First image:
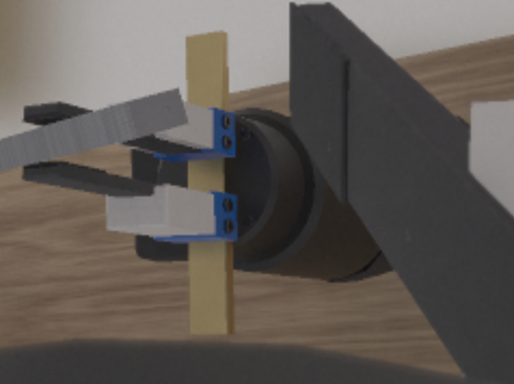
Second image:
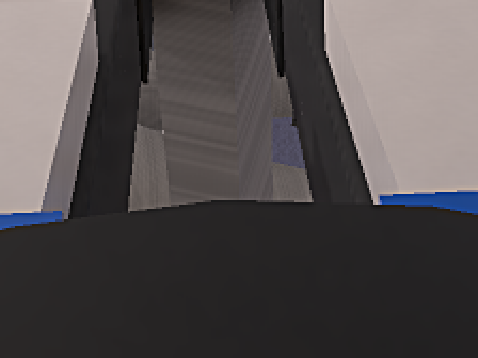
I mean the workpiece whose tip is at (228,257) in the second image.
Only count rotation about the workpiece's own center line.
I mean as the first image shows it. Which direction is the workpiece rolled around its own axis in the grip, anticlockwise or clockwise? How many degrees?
anticlockwise, 18.8°
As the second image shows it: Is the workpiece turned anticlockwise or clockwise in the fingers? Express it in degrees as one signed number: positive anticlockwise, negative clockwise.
-18.8
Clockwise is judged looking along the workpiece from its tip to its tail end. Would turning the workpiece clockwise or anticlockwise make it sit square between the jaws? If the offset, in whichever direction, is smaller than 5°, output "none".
clockwise
